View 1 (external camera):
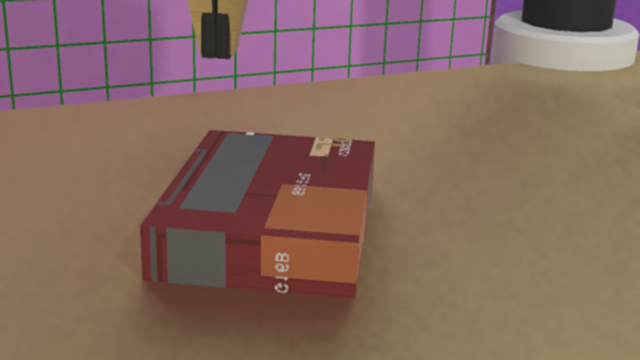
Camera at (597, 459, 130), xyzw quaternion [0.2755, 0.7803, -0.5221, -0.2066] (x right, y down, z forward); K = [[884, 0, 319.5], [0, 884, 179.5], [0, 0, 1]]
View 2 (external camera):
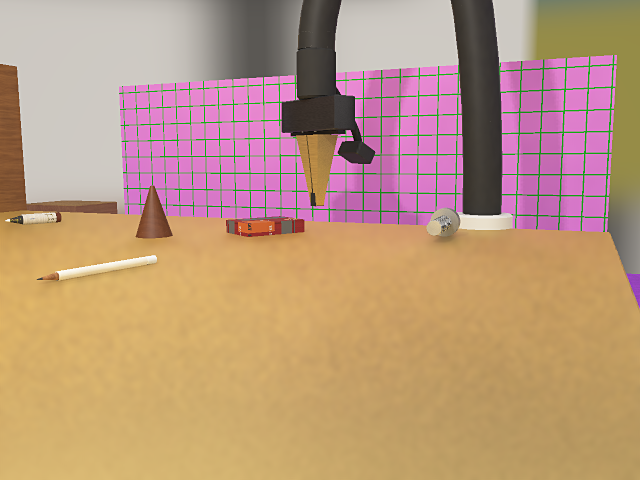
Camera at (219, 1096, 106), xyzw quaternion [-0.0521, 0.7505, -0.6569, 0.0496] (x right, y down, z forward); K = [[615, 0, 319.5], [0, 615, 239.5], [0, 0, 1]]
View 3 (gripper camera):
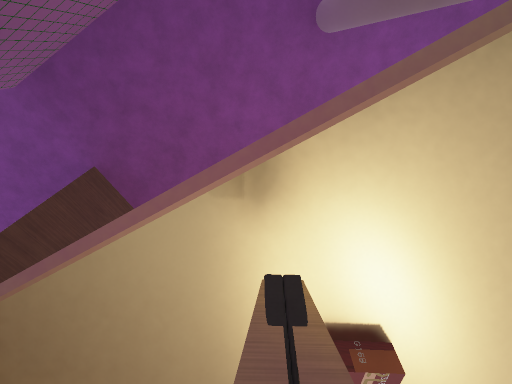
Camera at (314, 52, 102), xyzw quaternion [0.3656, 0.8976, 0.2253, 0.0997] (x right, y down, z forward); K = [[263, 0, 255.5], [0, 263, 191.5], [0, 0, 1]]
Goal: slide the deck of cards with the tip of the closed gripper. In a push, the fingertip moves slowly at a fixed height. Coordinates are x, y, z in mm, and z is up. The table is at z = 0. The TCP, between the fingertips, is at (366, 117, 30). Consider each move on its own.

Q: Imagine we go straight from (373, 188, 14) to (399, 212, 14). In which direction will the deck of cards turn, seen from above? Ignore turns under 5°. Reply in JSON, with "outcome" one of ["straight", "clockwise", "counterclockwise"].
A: {"outcome": "straight"}

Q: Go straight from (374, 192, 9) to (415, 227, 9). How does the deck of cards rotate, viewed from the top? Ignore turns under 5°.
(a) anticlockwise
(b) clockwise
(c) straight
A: c

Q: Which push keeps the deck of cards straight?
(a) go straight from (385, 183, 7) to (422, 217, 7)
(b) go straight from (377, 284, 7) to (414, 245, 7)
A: (b)

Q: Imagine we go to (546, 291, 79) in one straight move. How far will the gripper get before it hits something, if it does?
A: All the way

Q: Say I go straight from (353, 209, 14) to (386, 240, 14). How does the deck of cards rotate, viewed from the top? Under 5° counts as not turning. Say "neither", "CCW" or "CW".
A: CW

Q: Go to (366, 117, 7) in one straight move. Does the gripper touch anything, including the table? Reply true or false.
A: false

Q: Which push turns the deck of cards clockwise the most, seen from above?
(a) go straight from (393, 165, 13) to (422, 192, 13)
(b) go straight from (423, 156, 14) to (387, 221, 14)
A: (b)

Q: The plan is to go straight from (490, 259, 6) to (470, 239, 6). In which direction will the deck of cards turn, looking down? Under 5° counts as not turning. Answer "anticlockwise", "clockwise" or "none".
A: clockwise

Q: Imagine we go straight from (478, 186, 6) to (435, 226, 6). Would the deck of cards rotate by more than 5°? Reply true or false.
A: false

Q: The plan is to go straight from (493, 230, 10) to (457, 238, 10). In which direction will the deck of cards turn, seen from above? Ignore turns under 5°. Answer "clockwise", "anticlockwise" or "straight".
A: anticlockwise

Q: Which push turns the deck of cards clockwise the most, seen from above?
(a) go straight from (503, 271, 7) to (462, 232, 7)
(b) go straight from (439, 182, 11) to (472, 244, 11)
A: (a)

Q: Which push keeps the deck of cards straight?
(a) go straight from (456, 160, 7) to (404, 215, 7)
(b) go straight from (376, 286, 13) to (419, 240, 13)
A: (b)
